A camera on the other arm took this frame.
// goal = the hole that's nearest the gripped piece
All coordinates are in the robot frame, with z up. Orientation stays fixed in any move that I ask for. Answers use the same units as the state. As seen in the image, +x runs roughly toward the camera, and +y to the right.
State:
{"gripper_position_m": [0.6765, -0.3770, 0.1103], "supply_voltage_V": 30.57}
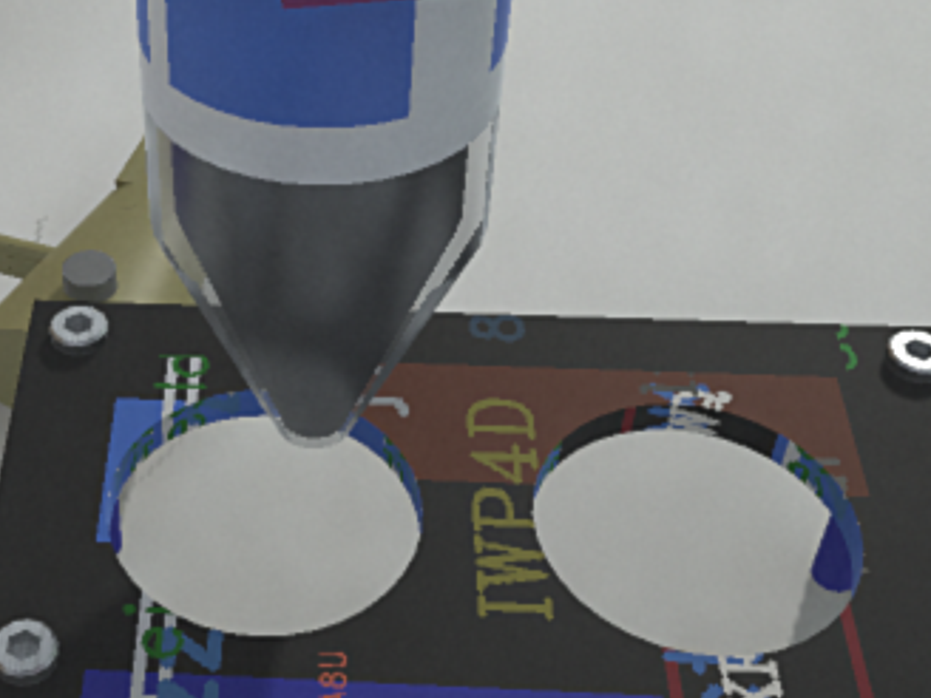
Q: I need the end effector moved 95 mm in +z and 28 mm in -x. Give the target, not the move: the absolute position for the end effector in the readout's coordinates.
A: [0.6485, -0.3770, 0.2053]
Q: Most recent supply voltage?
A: 30.57 V
